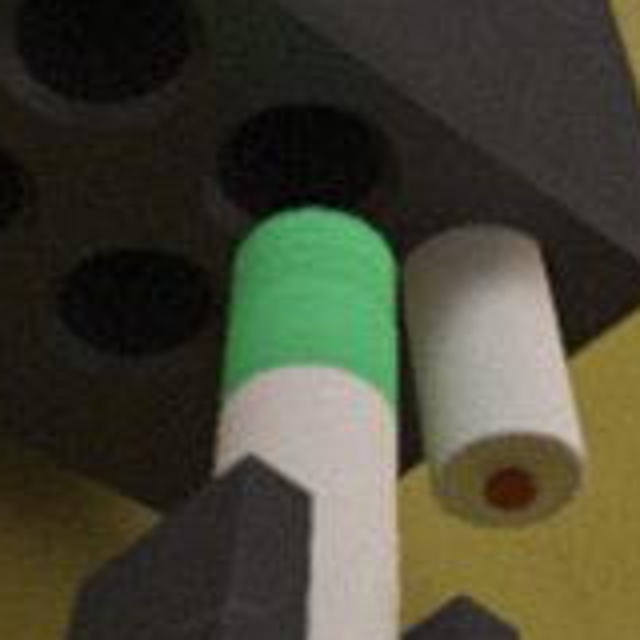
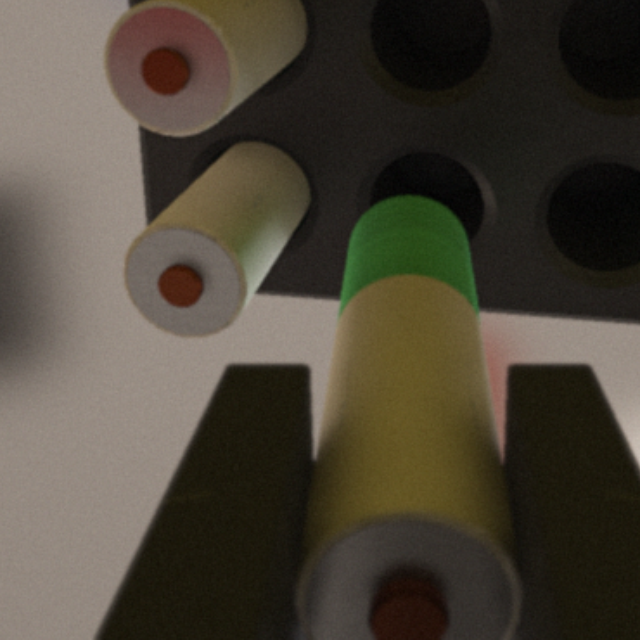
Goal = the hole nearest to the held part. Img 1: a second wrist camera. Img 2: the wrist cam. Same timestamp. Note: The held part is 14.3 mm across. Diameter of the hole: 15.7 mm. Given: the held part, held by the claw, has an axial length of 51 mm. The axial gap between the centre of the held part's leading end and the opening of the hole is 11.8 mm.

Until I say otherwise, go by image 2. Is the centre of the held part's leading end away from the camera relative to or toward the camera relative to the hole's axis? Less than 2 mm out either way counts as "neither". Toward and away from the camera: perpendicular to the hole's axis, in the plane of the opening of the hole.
neither
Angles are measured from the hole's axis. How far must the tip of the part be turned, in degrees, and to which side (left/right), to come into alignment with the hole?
7 degrees, right
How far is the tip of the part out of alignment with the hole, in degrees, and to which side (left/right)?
7 degrees, left
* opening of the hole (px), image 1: [300, 178]
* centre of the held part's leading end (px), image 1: [314, 270]
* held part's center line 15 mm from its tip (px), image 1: [309, 386]
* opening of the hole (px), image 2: [425, 211]
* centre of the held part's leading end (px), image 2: [408, 249]
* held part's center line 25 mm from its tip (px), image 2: [408, 370]
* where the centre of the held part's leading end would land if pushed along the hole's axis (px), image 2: [420, 211]
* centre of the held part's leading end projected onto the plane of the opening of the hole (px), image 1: [306, 181]
